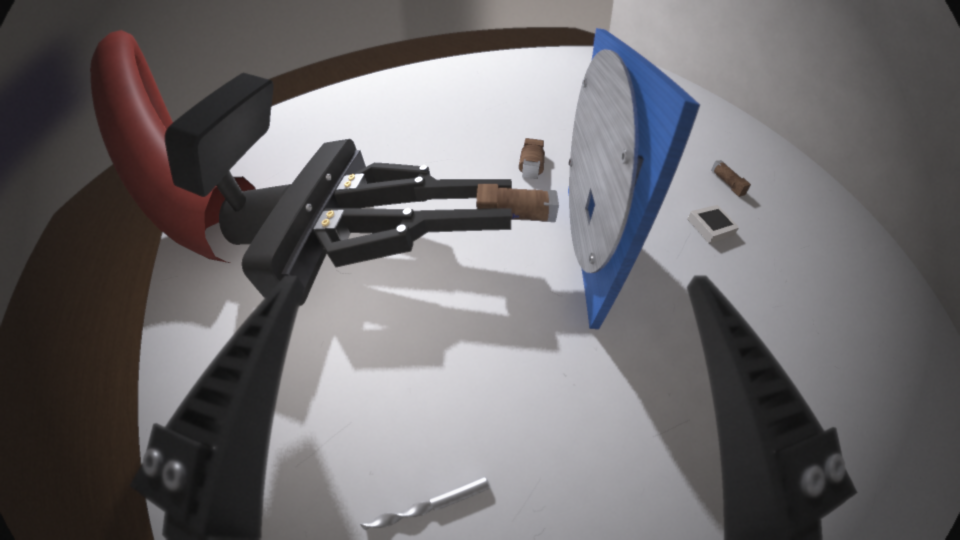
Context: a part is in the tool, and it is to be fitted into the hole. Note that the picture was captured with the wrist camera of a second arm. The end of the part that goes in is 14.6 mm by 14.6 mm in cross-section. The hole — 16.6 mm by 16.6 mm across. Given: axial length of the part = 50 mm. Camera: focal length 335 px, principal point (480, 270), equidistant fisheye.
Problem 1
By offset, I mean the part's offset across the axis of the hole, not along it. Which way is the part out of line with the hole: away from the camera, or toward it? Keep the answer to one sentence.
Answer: It is out of line away from the camera.

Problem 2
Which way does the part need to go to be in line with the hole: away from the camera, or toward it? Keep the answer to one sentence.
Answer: It needs to go toward the camera.

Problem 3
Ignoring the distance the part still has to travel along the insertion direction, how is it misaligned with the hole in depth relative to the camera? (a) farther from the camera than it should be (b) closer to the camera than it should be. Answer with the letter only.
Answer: a

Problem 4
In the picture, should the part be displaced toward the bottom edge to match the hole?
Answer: No
